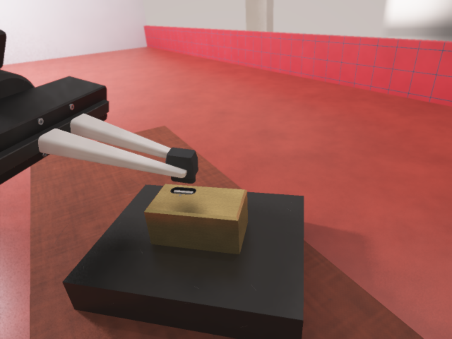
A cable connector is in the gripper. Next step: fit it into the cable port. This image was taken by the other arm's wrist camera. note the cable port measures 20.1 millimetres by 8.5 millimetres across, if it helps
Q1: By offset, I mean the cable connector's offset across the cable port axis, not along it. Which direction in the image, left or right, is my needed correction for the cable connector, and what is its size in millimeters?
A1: Left, 1 mm
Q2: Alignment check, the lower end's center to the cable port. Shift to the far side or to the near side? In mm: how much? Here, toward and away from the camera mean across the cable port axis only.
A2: 4 mm to the far side
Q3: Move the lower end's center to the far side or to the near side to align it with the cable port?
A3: Far side
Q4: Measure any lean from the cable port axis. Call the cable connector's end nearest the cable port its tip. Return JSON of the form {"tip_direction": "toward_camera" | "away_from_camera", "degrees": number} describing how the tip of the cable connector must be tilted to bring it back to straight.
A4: {"tip_direction": "toward_camera", "degrees": 6}
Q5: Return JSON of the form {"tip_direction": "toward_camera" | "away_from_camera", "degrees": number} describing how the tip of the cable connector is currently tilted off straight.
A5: {"tip_direction": "away_from_camera", "degrees": 6}
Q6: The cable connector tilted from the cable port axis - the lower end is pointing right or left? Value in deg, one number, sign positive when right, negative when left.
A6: -3
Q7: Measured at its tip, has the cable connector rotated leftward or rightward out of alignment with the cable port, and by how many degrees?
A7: Leftward, 3°
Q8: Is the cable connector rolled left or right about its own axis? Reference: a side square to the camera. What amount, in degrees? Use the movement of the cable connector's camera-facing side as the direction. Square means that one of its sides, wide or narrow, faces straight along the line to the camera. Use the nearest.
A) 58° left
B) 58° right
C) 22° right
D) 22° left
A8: D
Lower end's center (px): x=183, y=179
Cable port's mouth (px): x=183, y=190
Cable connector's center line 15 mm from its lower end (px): x=182, y=163
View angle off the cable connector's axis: 54°
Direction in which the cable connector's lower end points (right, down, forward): [-0.01, 0.83, 0.56]
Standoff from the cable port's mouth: 12 mm
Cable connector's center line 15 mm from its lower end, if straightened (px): x=180, y=162
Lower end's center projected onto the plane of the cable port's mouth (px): x=185, y=193
